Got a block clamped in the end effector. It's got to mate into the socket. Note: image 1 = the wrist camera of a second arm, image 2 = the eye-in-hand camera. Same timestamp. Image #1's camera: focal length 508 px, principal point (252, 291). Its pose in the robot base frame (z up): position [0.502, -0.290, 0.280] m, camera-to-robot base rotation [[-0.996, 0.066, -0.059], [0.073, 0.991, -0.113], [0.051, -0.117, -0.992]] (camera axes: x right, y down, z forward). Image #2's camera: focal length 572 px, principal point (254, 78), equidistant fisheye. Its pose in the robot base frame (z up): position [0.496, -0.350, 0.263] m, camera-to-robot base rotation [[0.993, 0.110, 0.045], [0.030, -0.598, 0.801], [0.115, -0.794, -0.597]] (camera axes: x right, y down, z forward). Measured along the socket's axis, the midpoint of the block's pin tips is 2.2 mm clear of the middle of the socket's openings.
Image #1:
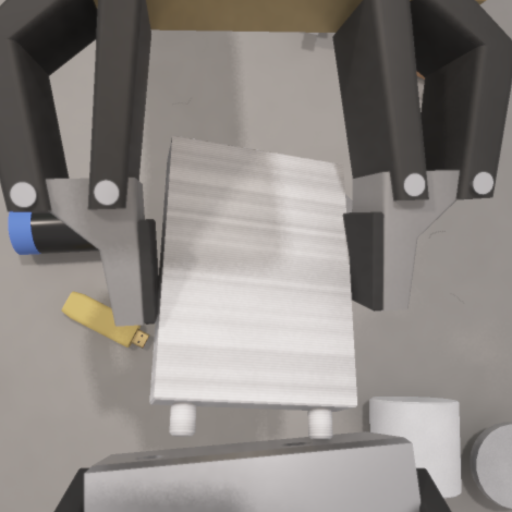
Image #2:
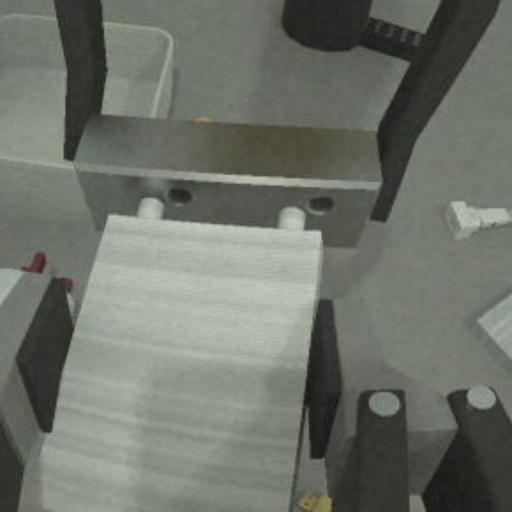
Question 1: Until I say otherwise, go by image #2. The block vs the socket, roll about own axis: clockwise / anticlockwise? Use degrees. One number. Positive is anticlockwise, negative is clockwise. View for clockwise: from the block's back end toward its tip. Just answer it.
9

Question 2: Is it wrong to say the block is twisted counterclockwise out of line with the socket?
No

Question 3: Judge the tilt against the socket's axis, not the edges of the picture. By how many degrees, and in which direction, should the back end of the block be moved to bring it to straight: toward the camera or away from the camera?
6°, toward the camera

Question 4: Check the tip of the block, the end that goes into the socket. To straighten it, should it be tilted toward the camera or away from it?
Away from it

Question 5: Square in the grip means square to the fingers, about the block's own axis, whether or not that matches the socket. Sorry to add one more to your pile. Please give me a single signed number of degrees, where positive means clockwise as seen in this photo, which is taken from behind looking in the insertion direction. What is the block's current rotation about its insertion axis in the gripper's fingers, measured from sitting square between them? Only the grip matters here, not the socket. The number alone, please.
-10

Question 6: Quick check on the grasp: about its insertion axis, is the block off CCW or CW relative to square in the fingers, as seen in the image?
CCW

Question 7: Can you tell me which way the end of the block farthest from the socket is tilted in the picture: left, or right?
Left

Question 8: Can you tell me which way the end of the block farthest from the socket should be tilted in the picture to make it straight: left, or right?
Right
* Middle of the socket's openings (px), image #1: (225, 450)
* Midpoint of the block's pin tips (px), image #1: (253, 437)
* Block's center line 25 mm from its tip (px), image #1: (254, 325)
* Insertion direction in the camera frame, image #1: [0.08, 0.97, -0.21]
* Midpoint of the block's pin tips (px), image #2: (220, 207)
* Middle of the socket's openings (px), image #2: (250, 202)
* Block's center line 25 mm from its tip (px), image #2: (198, 316)
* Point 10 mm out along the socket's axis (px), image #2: (248, 241)
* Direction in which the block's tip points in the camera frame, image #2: [0.14, -0.74, 0.66]
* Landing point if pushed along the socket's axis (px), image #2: (221, 199)
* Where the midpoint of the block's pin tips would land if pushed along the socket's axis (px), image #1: (254, 448)
